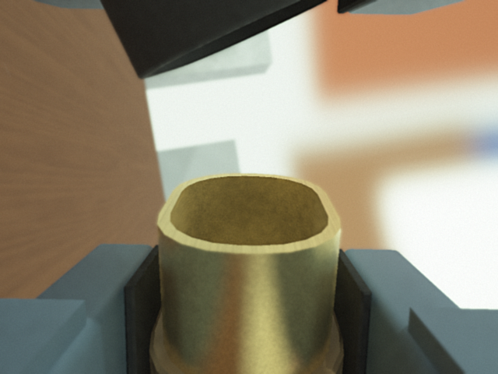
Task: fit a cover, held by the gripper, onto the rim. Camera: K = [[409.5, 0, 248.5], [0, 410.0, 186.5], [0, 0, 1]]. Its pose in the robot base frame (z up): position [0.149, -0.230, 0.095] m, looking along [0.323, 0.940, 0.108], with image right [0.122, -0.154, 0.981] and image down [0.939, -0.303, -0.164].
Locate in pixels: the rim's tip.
(249, 202)
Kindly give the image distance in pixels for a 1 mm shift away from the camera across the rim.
2.2
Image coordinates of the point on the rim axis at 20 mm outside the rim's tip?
(252, 70)
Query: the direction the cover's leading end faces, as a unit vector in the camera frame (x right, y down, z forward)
[0.40, 0.88, 0.28]
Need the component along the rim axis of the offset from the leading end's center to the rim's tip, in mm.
25.3 mm
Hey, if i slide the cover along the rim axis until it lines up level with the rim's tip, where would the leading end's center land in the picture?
(250, 203)
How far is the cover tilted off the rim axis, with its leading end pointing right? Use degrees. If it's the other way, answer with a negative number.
24
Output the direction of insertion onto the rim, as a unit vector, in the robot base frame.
[0.99, 0.00, -0.14]
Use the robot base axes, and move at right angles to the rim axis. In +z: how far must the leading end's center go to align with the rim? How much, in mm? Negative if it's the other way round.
-0.1
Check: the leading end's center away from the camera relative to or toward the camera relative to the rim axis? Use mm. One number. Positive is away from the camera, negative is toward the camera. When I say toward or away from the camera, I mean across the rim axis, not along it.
0.0
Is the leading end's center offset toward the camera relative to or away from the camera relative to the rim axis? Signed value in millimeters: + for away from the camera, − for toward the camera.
0.0
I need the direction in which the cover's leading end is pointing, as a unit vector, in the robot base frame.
[0.96, -0.07, 0.27]
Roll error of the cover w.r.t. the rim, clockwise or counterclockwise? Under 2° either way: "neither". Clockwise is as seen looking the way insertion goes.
clockwise
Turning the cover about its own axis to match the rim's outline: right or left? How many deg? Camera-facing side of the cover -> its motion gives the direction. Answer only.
right, 10°
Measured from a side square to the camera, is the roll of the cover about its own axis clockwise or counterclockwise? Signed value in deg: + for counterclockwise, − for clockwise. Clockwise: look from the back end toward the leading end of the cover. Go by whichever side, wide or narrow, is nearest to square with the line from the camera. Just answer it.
-9
